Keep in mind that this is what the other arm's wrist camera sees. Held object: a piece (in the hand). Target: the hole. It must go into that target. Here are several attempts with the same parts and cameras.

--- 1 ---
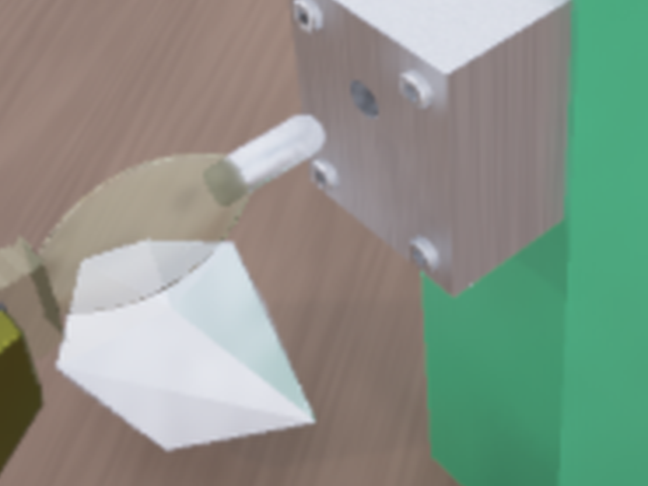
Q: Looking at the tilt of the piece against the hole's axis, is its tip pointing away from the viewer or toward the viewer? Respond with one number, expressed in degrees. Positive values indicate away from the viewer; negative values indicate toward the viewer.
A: 0

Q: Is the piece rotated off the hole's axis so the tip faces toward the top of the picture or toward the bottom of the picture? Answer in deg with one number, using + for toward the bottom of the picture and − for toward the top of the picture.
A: 0
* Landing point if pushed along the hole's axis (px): (364, 99)

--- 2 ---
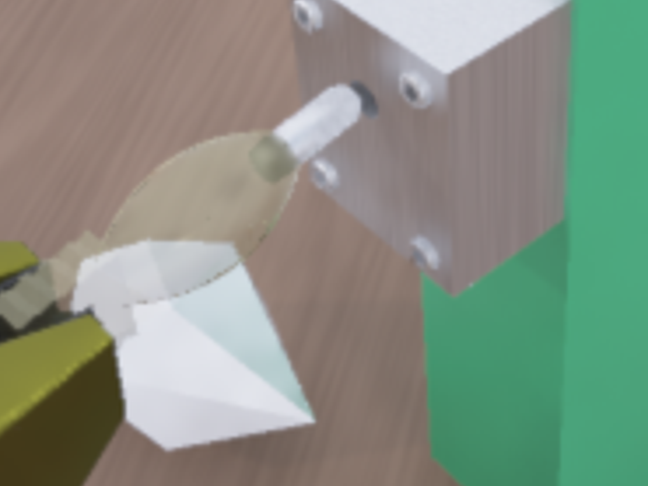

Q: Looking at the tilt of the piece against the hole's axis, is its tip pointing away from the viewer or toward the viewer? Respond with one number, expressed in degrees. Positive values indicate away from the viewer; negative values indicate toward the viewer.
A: 5

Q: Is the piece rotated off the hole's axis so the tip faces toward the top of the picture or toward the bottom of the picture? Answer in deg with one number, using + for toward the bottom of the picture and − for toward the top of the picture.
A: -6
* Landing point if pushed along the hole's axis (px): (369, 87)

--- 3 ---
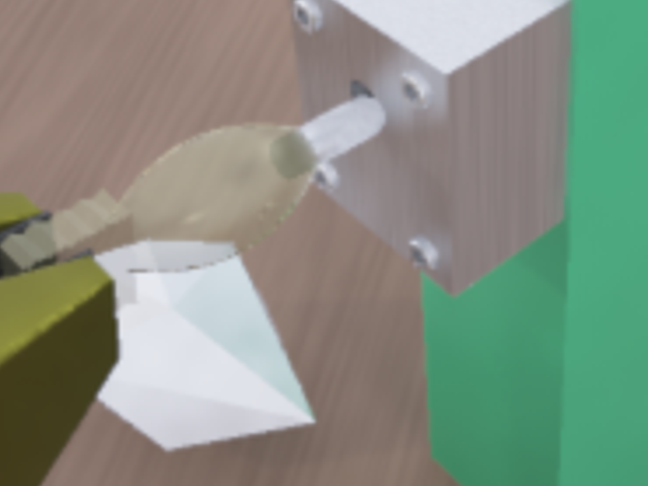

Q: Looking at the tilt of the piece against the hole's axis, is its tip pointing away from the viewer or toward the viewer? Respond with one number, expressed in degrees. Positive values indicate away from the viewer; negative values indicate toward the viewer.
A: 7

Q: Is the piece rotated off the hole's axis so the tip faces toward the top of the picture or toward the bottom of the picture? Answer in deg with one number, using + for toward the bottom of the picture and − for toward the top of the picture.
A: 3
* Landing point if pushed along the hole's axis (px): (377, 110)

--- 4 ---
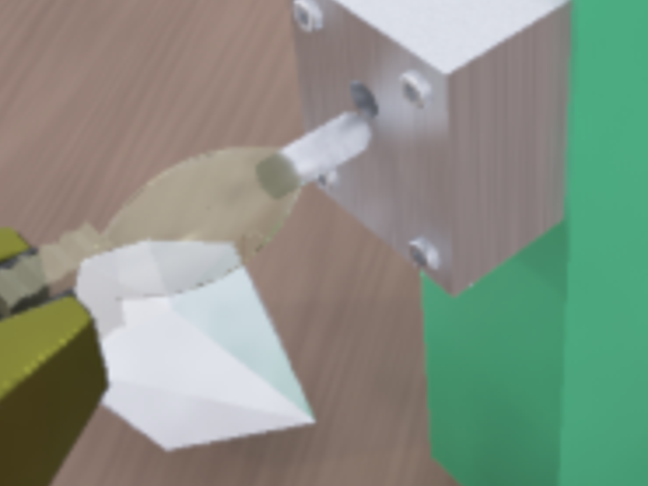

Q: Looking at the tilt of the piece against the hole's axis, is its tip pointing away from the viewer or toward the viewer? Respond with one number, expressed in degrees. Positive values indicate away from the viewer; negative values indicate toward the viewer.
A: 3

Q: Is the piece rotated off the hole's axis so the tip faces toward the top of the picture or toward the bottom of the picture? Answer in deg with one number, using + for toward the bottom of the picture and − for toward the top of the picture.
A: 1
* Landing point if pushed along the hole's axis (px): (367, 123)

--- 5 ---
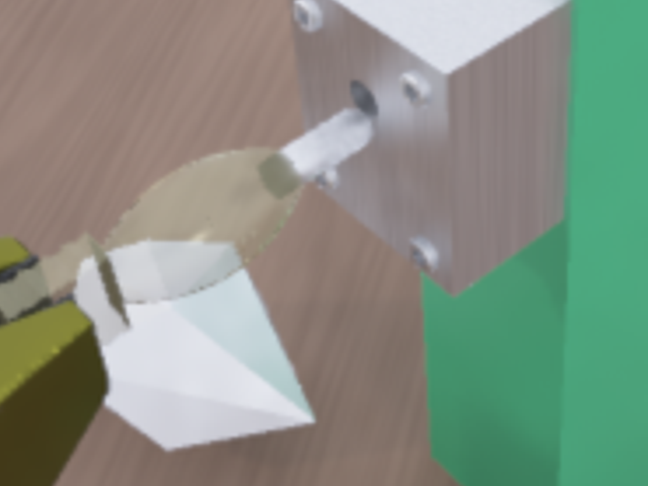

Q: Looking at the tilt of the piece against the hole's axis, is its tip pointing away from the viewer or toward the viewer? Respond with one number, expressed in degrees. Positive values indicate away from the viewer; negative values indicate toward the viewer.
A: -2

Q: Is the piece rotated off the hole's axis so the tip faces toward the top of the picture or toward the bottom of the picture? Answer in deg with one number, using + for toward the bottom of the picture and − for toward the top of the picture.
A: -1
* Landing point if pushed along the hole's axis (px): (364, 121)

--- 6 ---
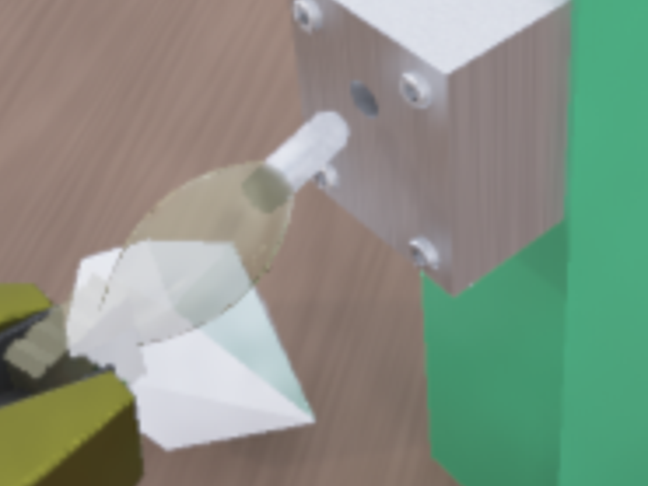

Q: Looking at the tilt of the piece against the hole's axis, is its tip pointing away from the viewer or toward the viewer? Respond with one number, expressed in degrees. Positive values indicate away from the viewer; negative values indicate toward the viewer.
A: 10

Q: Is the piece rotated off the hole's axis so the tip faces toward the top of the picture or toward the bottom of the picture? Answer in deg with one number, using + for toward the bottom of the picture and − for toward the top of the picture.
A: -10
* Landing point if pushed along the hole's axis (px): (369, 104)

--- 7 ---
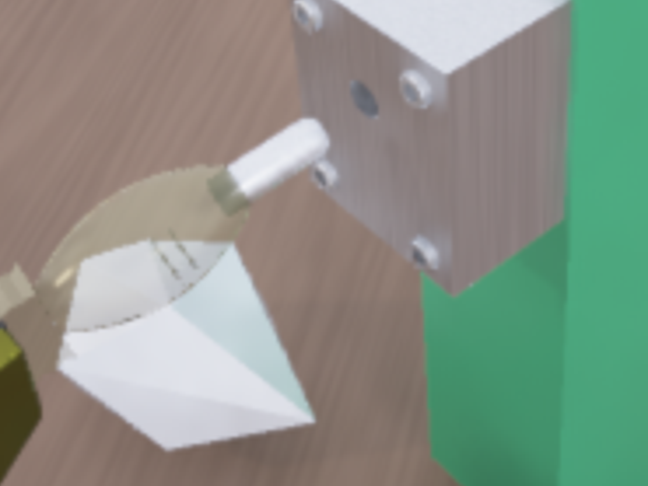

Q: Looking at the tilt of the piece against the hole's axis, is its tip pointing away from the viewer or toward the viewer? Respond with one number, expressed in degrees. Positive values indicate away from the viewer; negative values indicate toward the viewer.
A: -12

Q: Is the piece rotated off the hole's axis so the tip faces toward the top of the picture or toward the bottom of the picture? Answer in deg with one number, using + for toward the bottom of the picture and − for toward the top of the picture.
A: -2
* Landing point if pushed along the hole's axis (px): (373, 100)

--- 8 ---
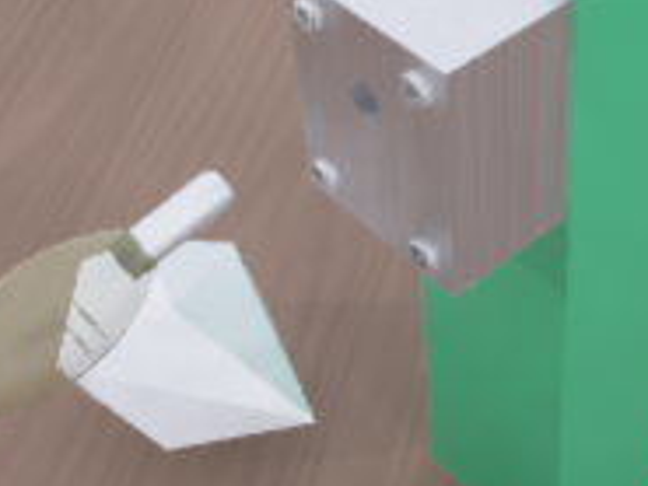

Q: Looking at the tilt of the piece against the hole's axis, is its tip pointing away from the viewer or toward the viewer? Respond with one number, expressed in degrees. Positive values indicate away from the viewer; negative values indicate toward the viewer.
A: -8

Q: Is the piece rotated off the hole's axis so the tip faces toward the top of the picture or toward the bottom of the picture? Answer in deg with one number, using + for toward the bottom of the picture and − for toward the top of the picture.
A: -7
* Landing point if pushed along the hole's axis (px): (364, 100)
